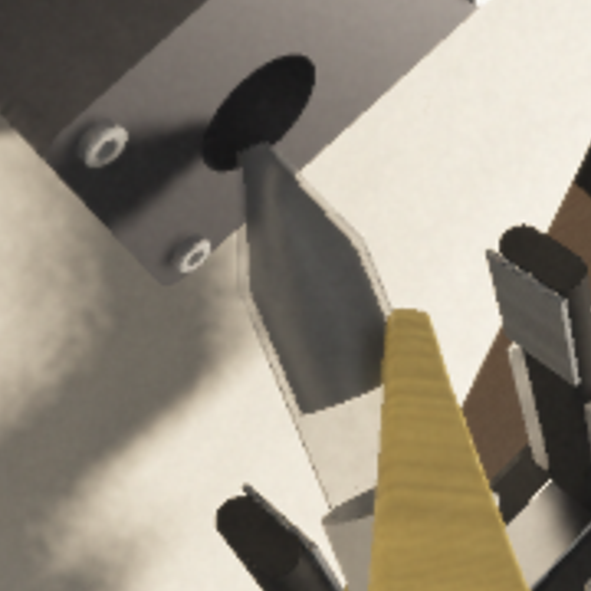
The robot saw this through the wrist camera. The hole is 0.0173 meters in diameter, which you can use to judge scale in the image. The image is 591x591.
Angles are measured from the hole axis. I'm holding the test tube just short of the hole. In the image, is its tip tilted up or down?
Up

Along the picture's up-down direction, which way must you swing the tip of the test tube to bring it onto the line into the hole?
Downward

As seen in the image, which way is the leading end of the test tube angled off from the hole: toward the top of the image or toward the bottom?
top

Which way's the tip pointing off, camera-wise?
Toward the camera.

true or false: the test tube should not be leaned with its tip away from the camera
false

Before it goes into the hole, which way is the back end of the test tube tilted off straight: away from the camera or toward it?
The back end is tilted 20° away from the camera.

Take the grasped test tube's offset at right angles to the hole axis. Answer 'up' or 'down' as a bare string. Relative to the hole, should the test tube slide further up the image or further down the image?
up

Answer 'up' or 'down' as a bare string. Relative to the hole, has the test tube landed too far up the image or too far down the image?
down

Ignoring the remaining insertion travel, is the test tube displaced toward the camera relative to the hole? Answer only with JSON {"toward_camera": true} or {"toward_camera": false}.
{"toward_camera": true}

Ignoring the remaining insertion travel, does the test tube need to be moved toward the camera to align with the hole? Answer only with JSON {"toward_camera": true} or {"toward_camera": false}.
{"toward_camera": false}

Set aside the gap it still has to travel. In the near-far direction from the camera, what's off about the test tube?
It's too near the camera.
